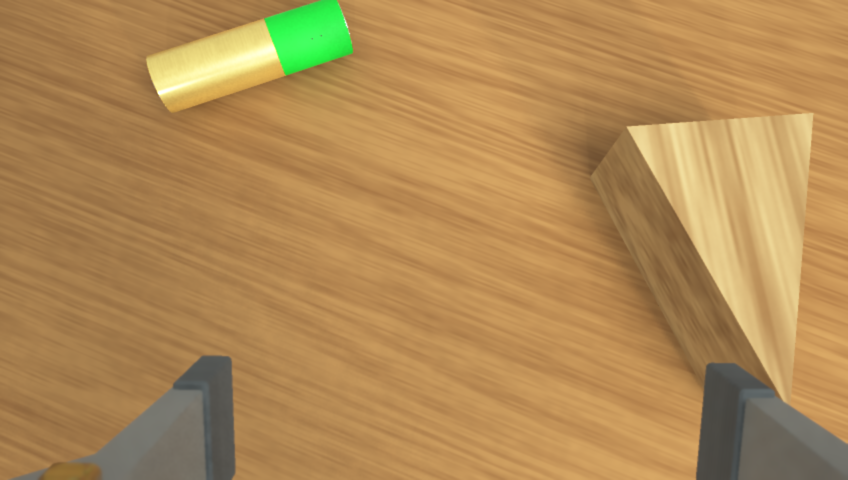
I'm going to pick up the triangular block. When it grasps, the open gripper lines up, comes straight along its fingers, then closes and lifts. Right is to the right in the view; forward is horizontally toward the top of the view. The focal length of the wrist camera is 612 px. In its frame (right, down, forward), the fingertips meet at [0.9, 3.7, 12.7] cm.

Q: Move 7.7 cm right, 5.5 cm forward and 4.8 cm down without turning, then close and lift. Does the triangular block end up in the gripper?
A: Yes
